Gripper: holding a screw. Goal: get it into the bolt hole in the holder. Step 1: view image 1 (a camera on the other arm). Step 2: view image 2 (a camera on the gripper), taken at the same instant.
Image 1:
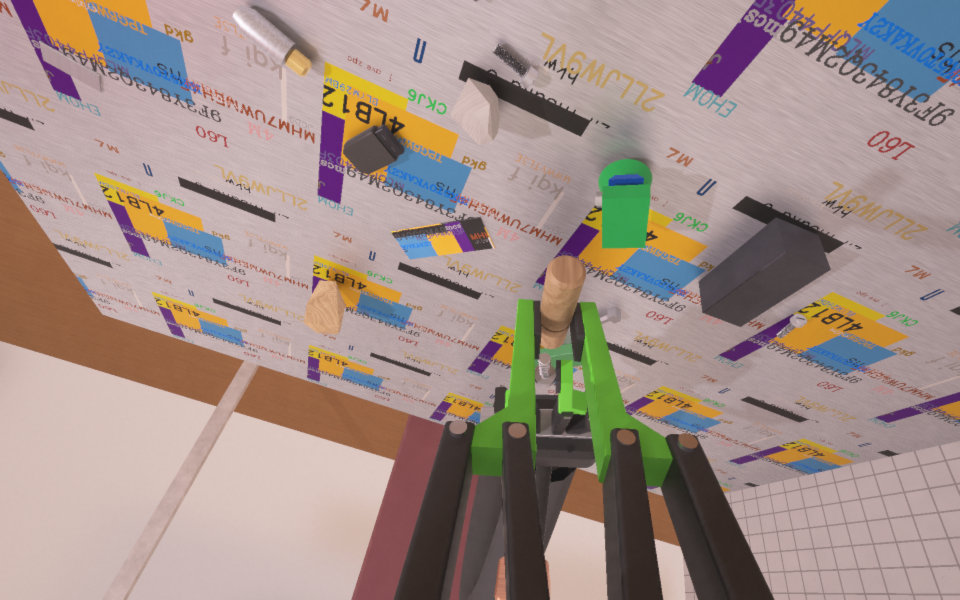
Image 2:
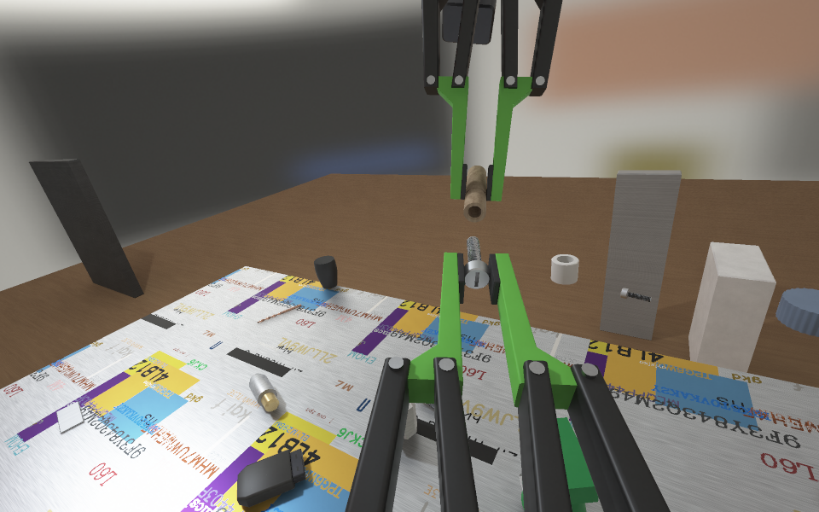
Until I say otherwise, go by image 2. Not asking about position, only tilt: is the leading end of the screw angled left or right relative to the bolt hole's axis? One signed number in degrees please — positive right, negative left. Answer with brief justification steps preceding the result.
Leading end at (472, 241)
20 mm back along its center line: (475, 266)
If it were straight, that would be at (471, 266)
The difference has a component of 4.2 px right
At about 2.31 px/mm, that's 4.2 / 2.31 = 1.8 mm
Its back end leans asin(1.8 / 20) = 5° that way, so its leading end points left
=> -5
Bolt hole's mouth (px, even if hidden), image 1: (550, 335)
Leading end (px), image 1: (544, 358)
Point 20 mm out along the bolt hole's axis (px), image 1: (546, 352)
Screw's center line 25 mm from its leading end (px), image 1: (544, 374)
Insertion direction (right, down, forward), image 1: [-0.03, -0.45, -0.89]
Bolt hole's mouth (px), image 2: (474, 212)
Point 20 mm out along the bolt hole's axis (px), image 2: (473, 232)
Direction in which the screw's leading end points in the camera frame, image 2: [0.06, -0.59, 0.80]
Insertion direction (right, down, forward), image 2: [0.15, -0.59, 0.79]
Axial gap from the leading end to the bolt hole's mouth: 28.2 mm
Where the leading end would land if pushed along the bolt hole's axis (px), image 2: (474, 212)
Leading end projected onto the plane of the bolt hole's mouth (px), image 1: (550, 335)
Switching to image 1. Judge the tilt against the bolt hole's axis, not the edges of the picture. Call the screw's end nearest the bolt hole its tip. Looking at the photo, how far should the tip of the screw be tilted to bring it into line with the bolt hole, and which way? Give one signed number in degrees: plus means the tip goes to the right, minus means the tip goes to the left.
5°
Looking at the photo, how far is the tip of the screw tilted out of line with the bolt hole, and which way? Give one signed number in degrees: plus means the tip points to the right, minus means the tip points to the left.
-5°
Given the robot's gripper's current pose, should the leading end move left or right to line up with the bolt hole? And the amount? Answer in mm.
Right, 0.2 mm
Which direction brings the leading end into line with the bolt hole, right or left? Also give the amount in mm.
Right, 0.2 mm
